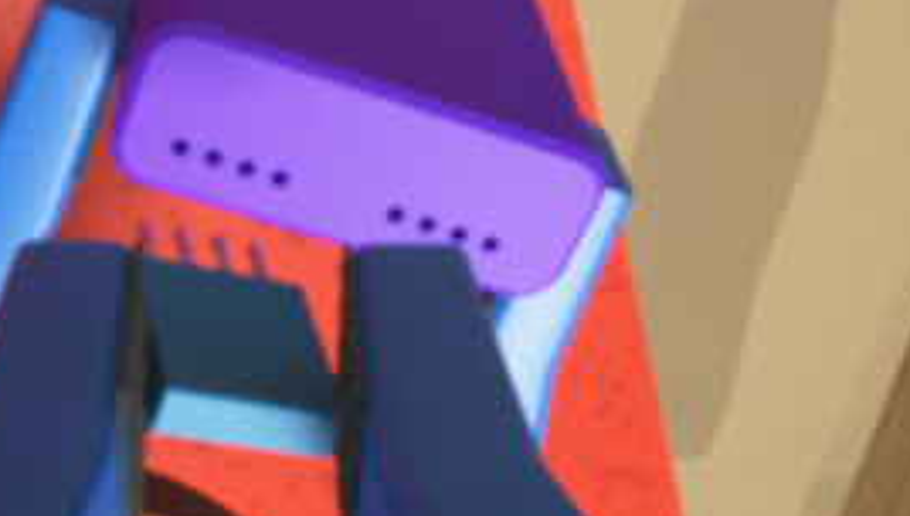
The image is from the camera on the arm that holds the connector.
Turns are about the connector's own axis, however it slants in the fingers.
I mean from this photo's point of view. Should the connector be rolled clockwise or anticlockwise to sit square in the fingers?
anticlockwise

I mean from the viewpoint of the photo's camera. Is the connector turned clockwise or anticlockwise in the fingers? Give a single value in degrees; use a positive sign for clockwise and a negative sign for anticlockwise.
19

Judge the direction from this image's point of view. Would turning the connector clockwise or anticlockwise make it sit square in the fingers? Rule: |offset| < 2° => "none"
anticlockwise

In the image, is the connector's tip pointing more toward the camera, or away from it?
away
